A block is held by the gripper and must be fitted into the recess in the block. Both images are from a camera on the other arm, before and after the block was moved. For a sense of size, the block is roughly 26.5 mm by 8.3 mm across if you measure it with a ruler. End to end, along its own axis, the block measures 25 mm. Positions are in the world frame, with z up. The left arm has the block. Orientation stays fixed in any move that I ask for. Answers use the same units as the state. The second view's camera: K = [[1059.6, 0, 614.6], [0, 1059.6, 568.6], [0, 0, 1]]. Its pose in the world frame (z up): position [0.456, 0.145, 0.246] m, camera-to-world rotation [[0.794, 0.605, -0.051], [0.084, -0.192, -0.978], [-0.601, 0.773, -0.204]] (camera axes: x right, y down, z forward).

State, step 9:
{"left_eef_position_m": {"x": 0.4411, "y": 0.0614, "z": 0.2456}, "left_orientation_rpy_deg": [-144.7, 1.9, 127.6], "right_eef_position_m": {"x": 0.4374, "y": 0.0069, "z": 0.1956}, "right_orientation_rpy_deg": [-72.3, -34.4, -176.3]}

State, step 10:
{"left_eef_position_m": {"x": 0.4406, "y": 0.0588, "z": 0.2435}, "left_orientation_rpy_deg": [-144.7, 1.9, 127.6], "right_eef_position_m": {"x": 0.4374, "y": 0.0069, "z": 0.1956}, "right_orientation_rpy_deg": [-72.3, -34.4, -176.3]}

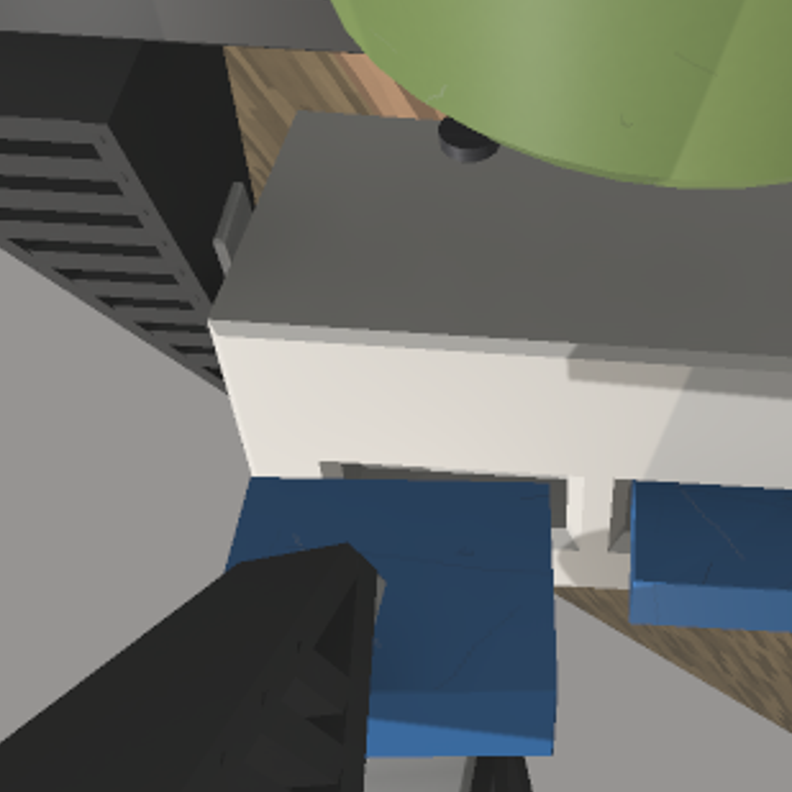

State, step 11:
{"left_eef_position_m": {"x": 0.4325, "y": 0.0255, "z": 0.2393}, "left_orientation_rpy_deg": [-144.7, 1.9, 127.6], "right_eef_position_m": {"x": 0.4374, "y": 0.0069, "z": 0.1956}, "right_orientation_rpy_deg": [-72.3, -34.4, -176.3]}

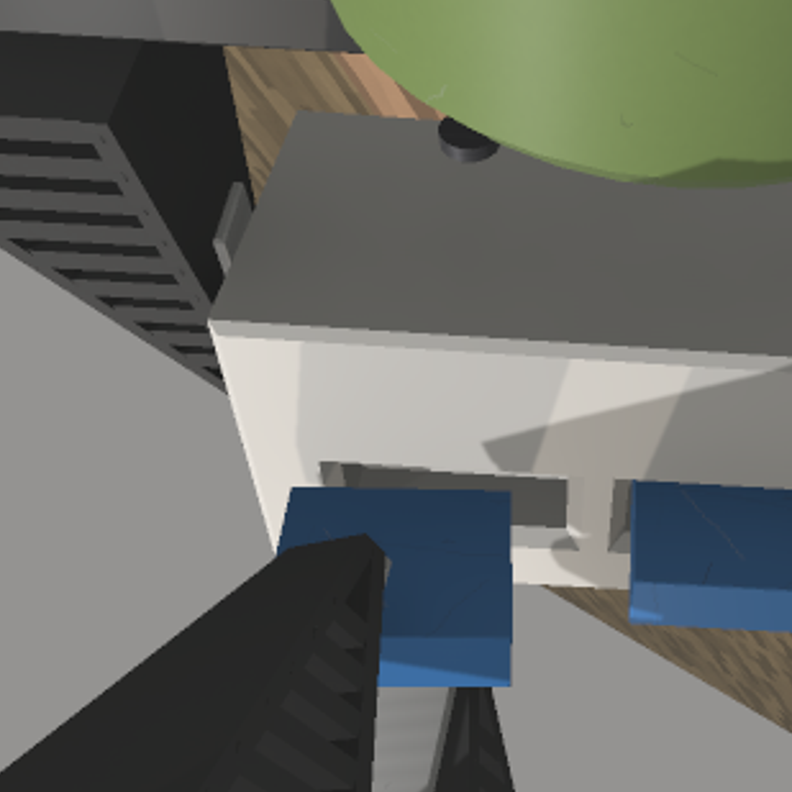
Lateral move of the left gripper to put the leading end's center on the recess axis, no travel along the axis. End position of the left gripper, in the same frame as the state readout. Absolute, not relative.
{"x": 0.4376, "y": 0.0255, "z": 0.2360}
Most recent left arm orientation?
[-144.7, 1.9, 127.6]
